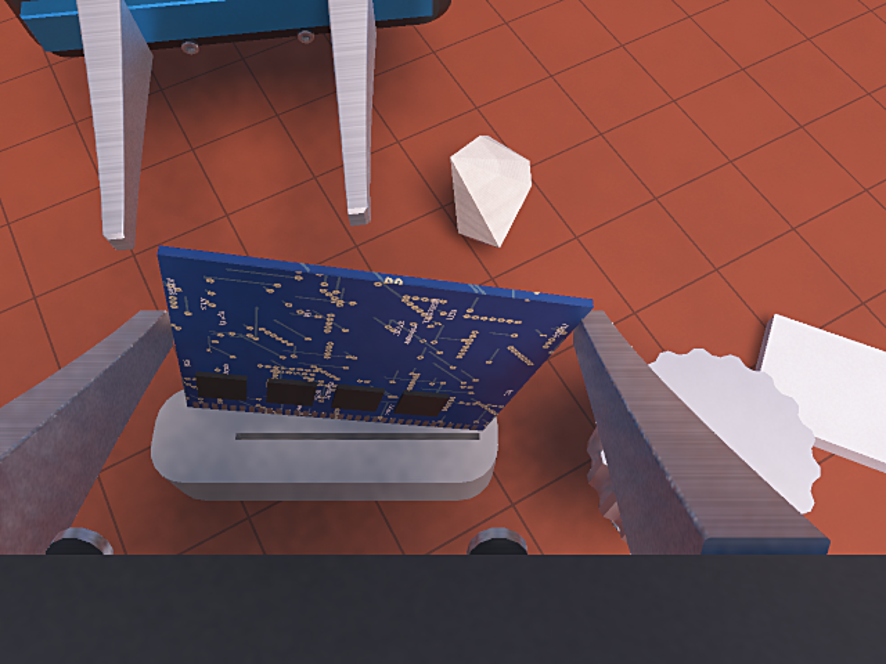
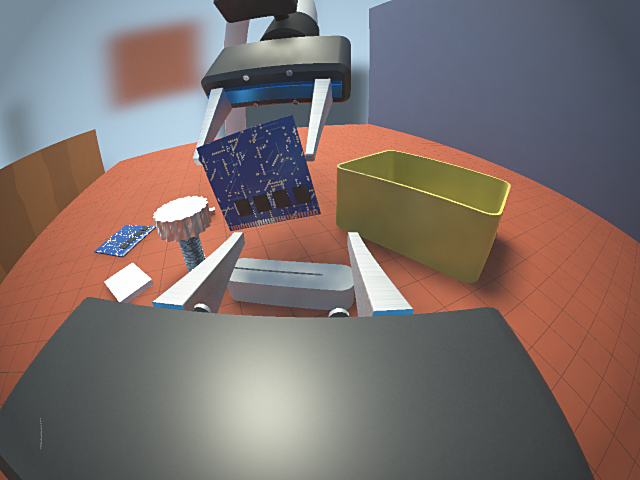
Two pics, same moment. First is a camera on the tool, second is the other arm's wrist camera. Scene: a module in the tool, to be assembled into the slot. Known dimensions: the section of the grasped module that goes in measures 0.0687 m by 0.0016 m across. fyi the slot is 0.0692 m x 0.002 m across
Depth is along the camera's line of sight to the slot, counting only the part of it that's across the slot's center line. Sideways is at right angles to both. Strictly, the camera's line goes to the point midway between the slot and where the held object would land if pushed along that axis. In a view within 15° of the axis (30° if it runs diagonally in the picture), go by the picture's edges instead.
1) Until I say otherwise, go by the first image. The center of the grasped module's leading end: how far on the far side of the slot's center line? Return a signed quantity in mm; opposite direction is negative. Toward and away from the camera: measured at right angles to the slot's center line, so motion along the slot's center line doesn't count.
-7
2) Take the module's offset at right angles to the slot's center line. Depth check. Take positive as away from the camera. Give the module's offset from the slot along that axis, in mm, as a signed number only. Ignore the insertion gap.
-7
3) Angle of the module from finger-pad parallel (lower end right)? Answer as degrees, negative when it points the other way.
-13.7
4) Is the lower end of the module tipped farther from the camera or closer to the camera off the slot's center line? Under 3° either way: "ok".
Farther
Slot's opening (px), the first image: [357, 436]
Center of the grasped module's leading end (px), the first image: [341, 416]
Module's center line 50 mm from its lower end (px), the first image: [374, 321]
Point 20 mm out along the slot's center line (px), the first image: [349, 411]
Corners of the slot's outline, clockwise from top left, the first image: [239, 432], [476, 432], [476, 439], [238, 439]
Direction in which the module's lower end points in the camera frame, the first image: [-0.24, 0.43, 0.87]
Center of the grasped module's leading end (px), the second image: [272, 222]
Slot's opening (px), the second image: [275, 271]
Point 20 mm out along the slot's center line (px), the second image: [272, 248]
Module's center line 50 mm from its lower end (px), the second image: [247, 153]
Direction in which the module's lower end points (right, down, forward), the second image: [0.25, 0.84, 0.49]
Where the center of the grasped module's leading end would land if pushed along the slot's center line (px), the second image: [277, 265]
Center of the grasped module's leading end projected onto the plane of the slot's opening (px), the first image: [357, 461]
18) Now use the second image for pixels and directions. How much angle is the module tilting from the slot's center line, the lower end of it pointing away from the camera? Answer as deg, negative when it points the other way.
-4.7
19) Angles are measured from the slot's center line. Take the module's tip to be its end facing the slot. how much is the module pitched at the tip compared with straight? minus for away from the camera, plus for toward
+4.7°
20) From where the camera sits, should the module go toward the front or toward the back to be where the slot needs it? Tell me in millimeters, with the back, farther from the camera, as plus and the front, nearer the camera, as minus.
-7 mm
